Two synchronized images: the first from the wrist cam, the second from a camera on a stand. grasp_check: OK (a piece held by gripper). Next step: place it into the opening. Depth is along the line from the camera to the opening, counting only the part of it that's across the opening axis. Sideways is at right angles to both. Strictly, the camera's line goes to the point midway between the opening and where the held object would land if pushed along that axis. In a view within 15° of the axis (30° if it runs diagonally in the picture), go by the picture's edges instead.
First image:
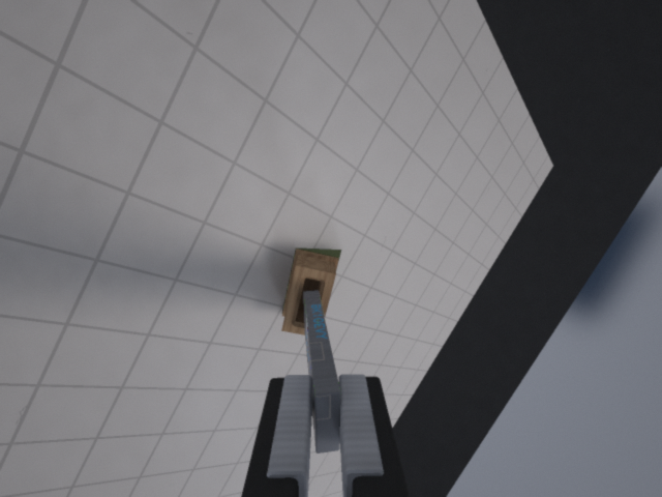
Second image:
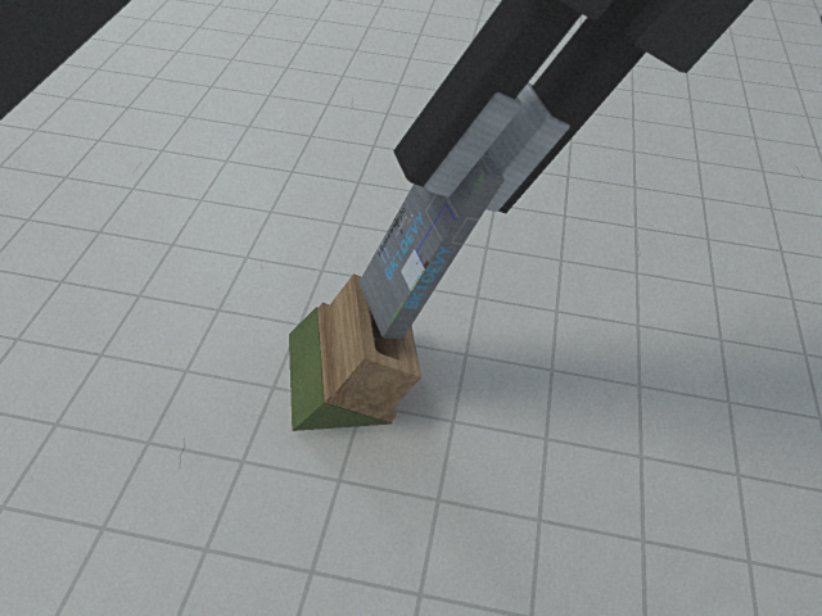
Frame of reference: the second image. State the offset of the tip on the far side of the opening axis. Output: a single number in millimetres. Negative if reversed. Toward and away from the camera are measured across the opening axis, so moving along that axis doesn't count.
1.8
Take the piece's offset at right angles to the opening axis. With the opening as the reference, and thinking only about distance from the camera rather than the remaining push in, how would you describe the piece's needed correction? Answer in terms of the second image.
Closer to the camera
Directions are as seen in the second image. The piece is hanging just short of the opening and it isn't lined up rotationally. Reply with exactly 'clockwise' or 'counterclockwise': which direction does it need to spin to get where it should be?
clockwise
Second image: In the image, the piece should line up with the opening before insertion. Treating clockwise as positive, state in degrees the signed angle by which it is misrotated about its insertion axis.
-13°
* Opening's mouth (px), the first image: [308, 303]
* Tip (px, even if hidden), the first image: [311, 311]
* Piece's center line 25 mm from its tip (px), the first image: [315, 340]
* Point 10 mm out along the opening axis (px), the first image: [306, 312]
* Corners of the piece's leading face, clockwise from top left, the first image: [304, 291], [318, 290], [318, 331], [305, 332]
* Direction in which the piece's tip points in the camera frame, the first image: [-0.14, -0.34, 0.93]
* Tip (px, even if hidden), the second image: [380, 310]
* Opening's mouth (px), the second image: [386, 323]
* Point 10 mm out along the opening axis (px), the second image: [402, 305]
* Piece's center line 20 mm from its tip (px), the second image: [405, 268]
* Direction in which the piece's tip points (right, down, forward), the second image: [-0.44, 0.70, 0.57]
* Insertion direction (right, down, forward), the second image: [-0.55, 0.65, 0.53]
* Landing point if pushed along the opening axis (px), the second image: [378, 312]
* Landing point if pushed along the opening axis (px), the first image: [311, 310]
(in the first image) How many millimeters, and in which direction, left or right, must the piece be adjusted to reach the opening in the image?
2.4 mm, left
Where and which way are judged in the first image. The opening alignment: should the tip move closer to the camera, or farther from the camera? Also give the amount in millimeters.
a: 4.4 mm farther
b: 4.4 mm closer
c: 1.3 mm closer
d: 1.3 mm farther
b
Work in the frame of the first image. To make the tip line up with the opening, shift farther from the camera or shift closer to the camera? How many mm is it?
4.4 mm closer
